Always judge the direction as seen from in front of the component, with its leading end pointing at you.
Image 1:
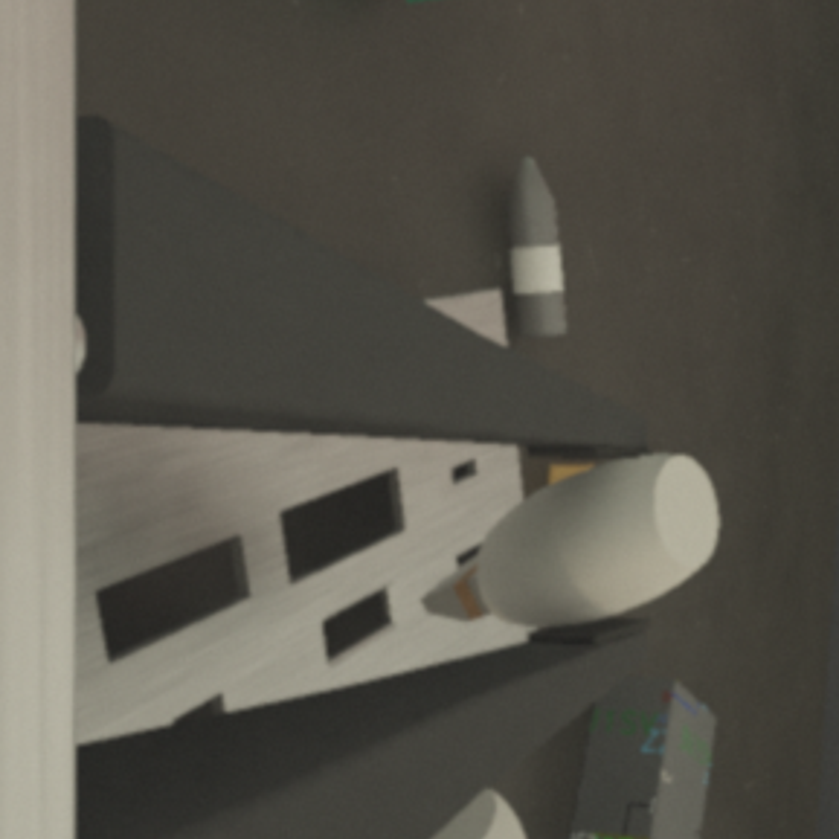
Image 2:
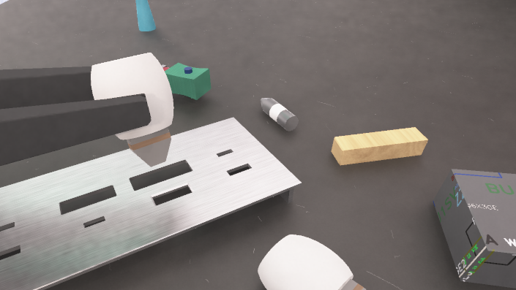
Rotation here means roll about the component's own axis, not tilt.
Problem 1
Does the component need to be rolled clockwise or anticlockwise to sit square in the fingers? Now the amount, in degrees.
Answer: anticlockwise, 20.8 deg
